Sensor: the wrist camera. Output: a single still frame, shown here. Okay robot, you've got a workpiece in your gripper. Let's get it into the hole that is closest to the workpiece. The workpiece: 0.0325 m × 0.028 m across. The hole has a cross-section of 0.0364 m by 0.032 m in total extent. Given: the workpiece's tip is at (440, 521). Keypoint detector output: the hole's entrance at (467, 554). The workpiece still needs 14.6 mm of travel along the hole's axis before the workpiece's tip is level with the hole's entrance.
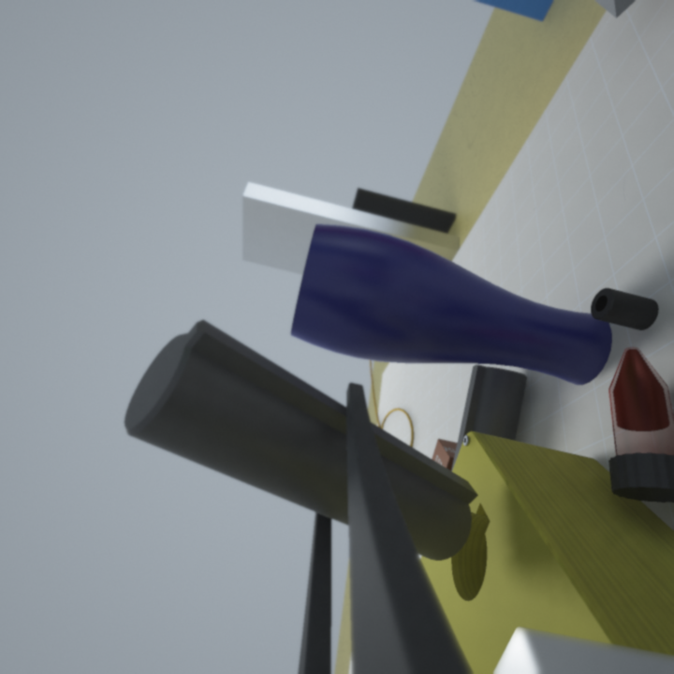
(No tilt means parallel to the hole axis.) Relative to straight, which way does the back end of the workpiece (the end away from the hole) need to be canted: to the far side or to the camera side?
Far side

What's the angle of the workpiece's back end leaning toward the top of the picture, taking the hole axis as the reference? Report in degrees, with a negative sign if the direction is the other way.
8.1

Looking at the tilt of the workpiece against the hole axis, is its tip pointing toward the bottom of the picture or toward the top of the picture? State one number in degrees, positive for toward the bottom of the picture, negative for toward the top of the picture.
8.1

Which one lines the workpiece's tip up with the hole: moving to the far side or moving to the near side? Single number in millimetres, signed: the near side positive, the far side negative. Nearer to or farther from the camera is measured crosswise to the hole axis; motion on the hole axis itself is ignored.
-6.3

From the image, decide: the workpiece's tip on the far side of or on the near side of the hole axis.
near side

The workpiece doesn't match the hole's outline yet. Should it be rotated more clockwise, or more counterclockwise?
It should be rotated more counterclockwise.

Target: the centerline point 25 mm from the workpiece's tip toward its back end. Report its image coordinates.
(400, 501)

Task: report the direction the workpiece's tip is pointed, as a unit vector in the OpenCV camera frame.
[0.70, 0.49, 0.51]

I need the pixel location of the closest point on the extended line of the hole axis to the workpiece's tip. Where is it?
(432, 547)

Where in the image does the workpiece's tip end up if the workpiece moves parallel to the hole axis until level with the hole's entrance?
(476, 529)
